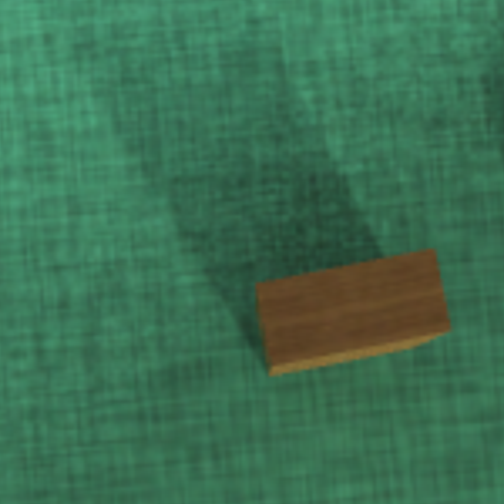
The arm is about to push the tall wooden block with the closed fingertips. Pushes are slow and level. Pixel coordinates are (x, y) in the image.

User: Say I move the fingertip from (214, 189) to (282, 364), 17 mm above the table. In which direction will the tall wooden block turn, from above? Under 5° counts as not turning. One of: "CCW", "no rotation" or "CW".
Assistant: CCW

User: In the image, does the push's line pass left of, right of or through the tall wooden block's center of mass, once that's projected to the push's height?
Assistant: Left of it

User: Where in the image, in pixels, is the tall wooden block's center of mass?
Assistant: (342, 319)

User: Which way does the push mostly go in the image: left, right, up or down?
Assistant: down
